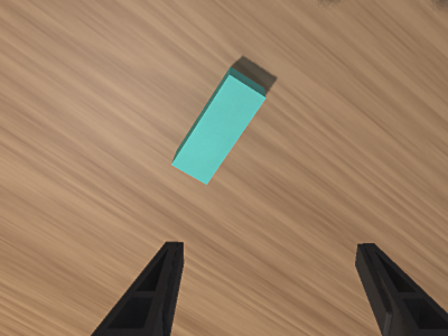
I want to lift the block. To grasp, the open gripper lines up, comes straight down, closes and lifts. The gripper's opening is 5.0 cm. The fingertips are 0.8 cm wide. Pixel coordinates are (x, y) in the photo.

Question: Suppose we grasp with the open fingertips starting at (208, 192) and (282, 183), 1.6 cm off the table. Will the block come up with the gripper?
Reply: No.
